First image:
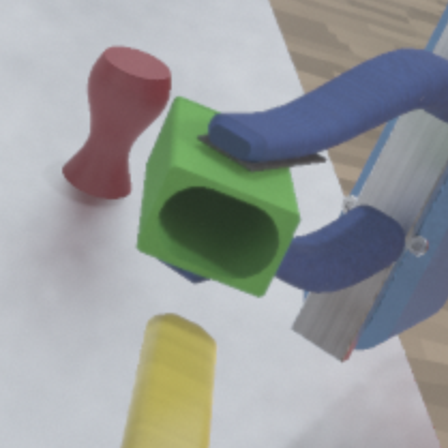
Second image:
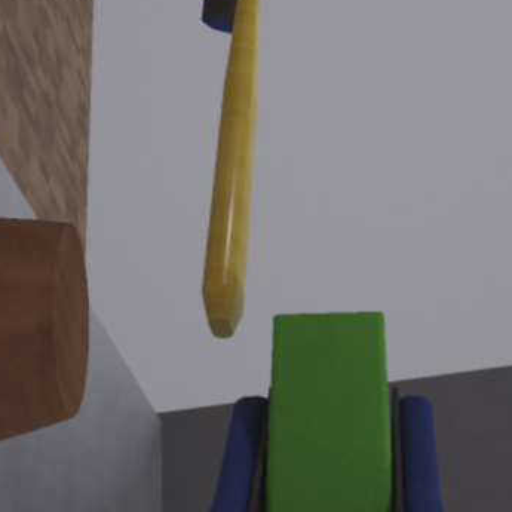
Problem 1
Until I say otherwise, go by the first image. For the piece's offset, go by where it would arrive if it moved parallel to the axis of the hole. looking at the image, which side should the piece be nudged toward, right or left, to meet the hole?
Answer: right
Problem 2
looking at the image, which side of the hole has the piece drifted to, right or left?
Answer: left
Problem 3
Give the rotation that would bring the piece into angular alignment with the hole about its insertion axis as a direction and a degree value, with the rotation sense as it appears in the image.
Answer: anticlockwise 3 deg
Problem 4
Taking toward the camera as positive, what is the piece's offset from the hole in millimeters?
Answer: -14.9 mm
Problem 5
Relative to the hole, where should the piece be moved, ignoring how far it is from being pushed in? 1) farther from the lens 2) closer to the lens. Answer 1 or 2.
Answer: 2
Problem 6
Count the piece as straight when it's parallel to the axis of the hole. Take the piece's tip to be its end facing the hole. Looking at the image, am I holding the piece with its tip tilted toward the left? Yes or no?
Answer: No
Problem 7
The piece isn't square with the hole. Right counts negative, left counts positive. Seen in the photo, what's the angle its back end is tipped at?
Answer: 3°
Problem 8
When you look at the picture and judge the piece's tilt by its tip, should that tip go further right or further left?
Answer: The tip should go further left.
